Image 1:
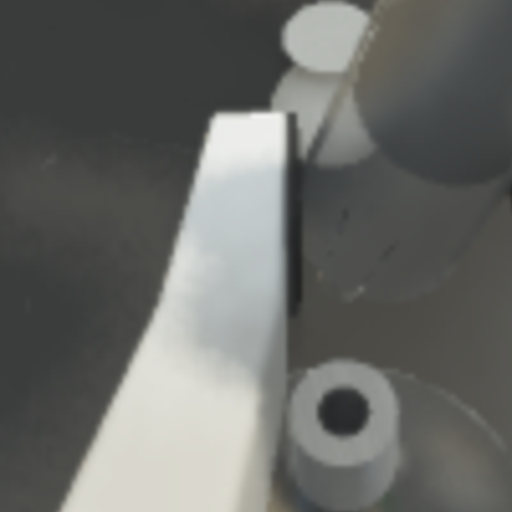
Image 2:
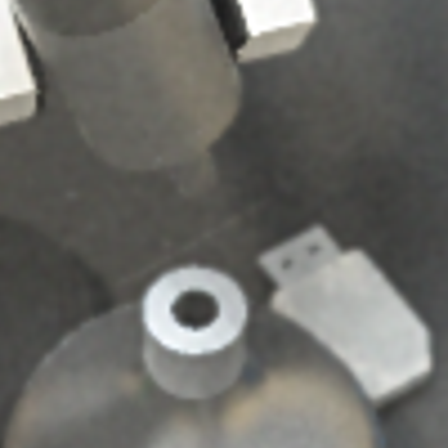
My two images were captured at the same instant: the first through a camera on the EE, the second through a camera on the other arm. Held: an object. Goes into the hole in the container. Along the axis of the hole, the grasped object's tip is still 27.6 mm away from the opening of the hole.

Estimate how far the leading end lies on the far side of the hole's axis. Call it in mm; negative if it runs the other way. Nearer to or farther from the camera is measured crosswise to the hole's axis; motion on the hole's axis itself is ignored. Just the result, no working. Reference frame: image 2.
-0.1

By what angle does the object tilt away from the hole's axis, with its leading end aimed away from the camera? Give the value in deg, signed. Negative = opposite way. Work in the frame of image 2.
-1

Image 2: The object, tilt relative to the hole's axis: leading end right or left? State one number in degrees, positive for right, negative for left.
17

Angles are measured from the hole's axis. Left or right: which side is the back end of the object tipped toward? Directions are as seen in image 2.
Left
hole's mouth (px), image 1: (343, 411)
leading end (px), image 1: (341, 278)
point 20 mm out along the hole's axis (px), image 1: (342, 319)
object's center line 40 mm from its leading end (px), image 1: (465, 62)
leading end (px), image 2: (196, 180)
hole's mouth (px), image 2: (195, 309)
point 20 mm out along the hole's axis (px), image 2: (196, 218)
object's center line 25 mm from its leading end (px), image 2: (127, 33)
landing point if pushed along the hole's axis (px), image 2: (195, 310)
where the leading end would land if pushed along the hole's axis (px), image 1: (343, 410)

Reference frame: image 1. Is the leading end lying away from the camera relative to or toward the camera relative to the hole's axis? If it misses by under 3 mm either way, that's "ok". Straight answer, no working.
ok
